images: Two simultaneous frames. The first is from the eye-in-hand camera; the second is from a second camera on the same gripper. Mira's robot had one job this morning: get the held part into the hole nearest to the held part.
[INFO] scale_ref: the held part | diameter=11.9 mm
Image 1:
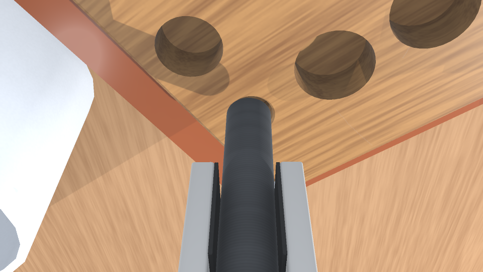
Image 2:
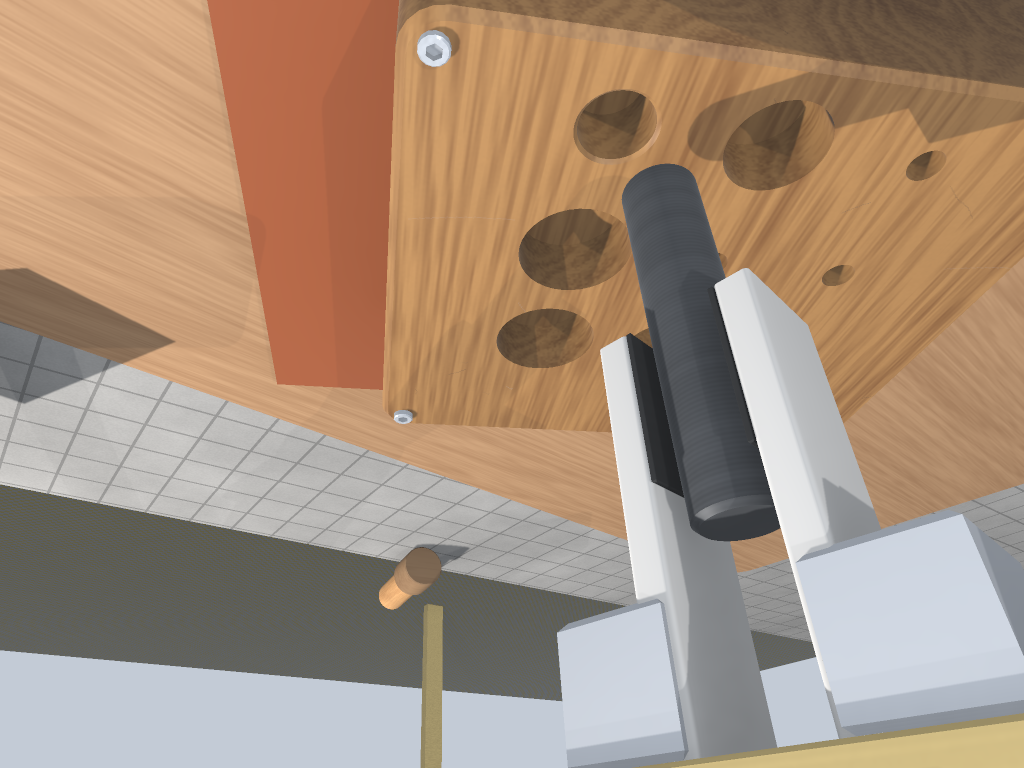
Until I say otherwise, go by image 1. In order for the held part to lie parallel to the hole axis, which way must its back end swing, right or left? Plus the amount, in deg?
1° right
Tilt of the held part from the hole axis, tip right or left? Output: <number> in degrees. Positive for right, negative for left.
1
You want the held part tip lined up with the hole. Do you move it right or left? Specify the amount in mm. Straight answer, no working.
1 mm right
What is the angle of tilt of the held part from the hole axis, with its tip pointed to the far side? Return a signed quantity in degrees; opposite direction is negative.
0
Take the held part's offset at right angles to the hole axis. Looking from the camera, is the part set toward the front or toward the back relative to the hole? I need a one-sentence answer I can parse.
It is set toward the front.
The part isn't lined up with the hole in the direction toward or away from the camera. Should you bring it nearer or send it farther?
Farther
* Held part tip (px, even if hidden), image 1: x=248, y=113
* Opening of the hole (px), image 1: x=251, y=115
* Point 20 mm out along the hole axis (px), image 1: x=251, y=162
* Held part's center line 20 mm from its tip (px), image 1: x=248, y=166
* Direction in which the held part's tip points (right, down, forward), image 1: [0.02, -0.66, 0.75]
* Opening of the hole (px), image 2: x=617, y=128
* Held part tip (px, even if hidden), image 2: x=658, y=190
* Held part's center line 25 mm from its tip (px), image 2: x=688, y=310
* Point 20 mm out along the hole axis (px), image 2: x=635, y=214
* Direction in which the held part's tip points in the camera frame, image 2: [-0.06, -0.82, 0.57]
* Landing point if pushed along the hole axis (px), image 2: x=649, y=153
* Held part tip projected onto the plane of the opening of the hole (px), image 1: x=248, y=93
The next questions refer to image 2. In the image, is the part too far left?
No
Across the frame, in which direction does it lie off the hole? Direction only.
right
